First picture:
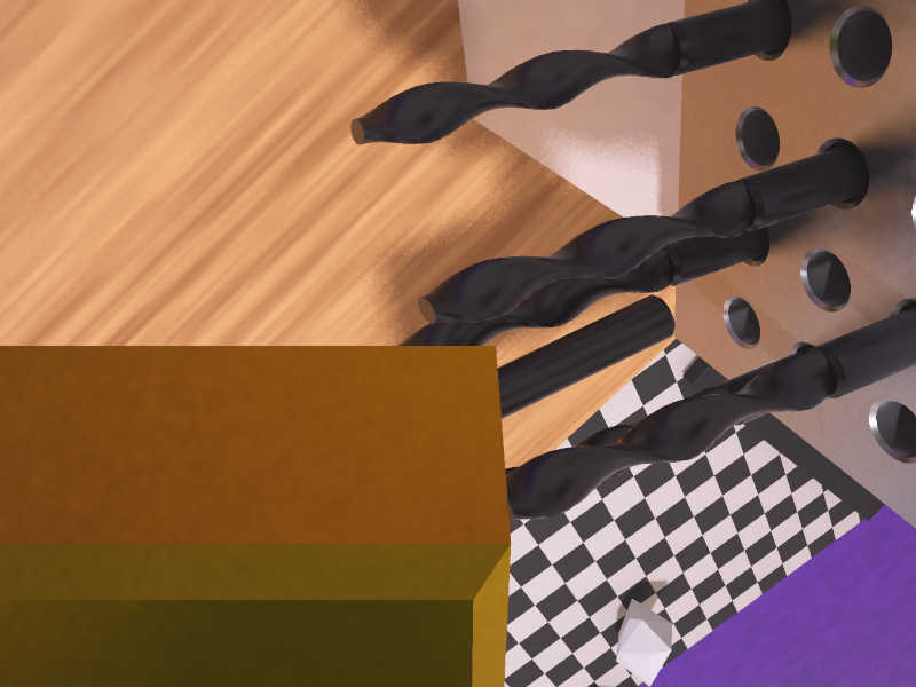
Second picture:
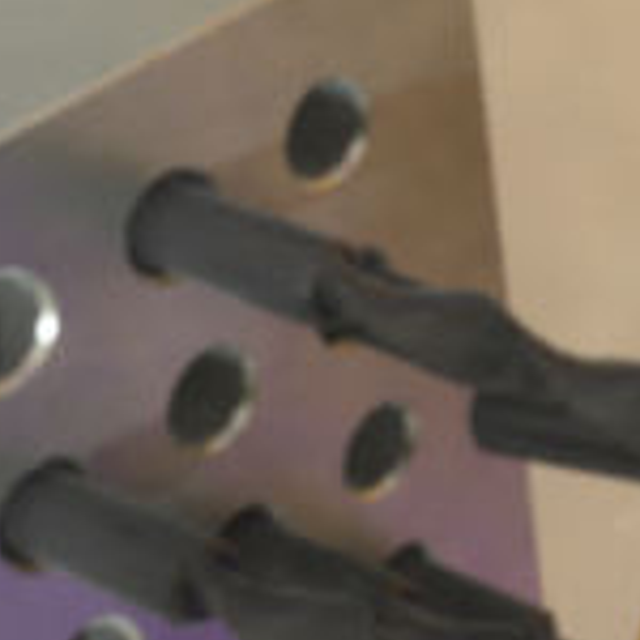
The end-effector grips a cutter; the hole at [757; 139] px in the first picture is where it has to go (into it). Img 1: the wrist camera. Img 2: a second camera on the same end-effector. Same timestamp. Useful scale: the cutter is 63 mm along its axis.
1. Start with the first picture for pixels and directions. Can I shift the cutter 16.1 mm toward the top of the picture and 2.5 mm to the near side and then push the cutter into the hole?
Not yet. Swing the cutter's tail end 6 degrees toward the top of the picture and 8 degrees to the near side, pivoting on its leading end. Then make that move, and slide it straight in.
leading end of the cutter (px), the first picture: [664, 314]
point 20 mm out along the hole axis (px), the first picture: [611, 183]
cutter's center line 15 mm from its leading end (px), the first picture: [551, 368]
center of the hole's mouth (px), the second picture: [380, 450]
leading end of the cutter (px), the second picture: [490, 410]
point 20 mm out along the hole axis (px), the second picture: [608, 543]
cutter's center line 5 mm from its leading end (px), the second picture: [555, 422]
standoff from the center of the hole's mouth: 17.3 mm
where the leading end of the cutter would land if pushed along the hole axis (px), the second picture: [280, 327]
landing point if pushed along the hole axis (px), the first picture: [784, 270]
